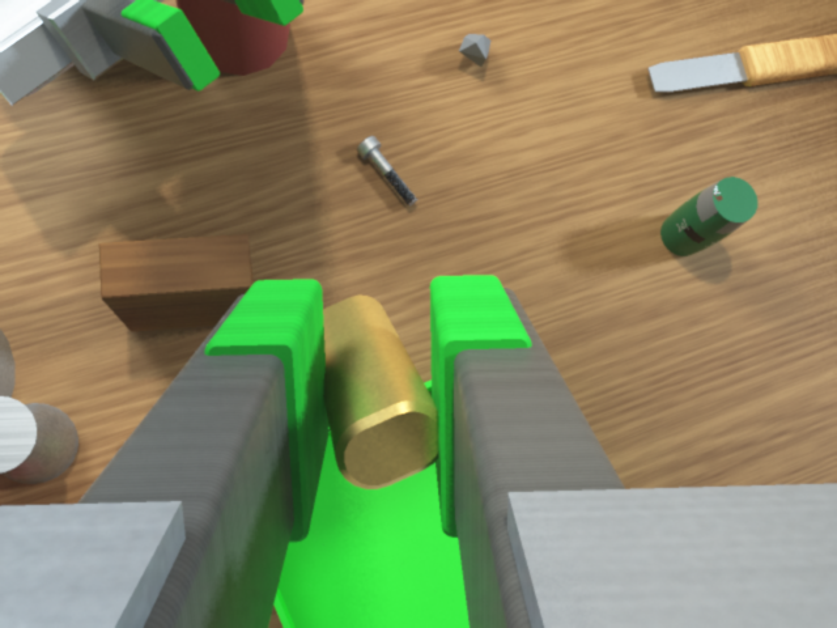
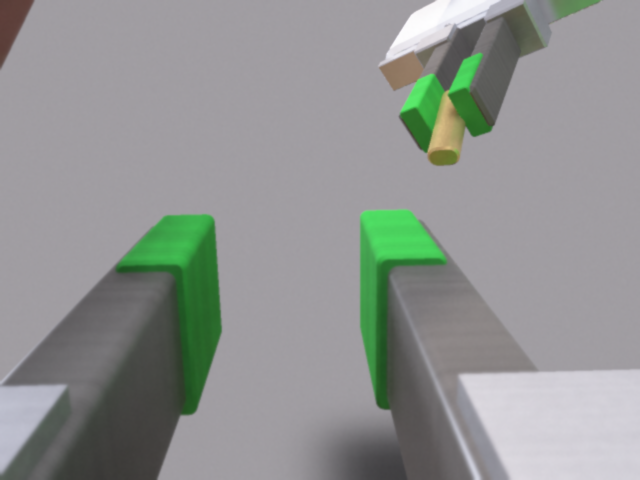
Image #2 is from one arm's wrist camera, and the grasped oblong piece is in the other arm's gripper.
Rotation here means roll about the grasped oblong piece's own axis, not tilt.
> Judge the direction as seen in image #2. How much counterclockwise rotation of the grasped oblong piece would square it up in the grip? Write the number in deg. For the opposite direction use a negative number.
20.7
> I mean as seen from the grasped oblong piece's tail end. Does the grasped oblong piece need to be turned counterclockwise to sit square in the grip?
no
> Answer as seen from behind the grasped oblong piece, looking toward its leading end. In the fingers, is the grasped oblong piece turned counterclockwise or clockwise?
counterclockwise
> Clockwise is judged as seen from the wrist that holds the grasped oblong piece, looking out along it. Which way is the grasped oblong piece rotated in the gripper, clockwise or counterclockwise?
counterclockwise
